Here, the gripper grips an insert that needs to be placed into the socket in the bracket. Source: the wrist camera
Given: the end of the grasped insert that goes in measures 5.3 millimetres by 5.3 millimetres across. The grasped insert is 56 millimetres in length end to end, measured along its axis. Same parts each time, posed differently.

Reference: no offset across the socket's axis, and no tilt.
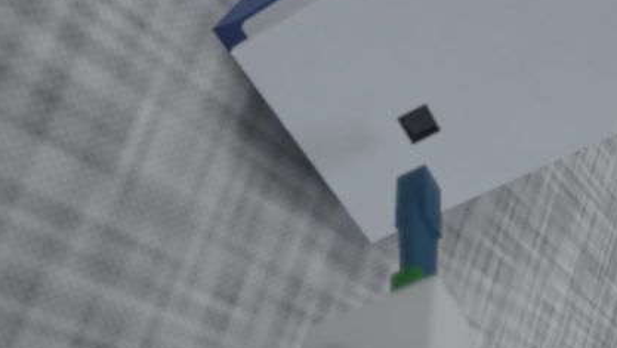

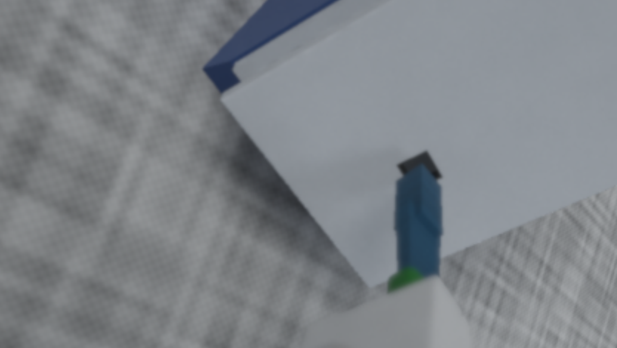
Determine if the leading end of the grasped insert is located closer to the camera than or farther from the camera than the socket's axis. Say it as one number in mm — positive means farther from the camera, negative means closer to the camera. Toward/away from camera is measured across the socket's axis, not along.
-2

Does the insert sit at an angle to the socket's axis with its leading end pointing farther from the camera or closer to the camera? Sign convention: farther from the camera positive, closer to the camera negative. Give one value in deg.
0

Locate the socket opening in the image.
x=419, y=171

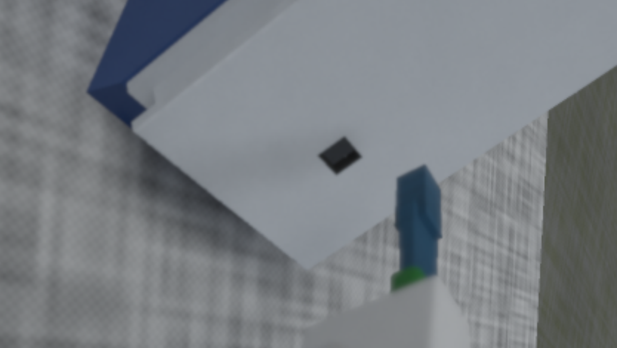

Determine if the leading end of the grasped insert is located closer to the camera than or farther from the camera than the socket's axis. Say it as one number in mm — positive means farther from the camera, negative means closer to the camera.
-1

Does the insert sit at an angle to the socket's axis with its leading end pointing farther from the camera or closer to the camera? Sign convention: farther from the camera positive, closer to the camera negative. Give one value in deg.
13

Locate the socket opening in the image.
x=340, y=156

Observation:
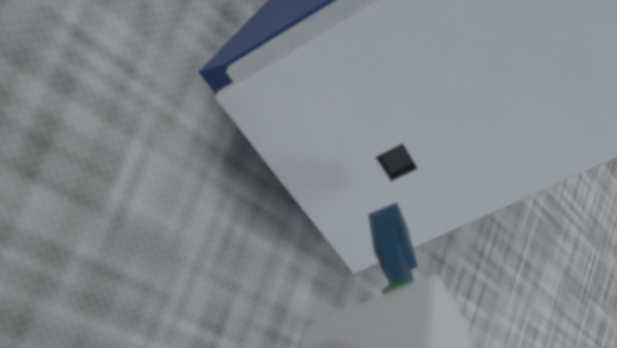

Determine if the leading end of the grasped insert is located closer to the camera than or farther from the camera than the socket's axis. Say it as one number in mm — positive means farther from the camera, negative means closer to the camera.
0

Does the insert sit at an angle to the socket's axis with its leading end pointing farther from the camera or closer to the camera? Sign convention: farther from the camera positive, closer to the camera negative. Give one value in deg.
8

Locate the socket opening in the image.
x=396, y=162

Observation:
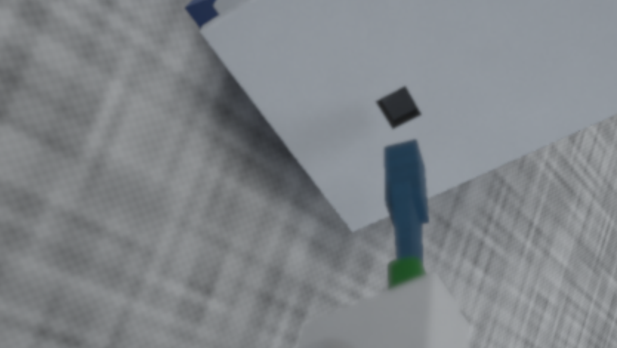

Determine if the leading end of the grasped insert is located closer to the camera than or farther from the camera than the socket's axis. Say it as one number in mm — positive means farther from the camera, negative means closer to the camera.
-1

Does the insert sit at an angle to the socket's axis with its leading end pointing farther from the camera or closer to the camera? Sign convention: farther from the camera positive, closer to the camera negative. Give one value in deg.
-5

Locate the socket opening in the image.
x=398, y=108

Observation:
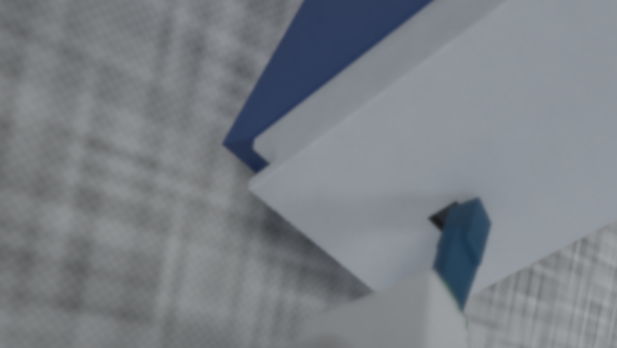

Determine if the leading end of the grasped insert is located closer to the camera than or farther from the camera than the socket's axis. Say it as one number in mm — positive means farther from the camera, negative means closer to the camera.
-2

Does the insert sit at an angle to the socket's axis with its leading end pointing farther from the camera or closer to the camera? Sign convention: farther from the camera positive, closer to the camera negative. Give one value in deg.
15

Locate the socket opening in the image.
x=451, y=219
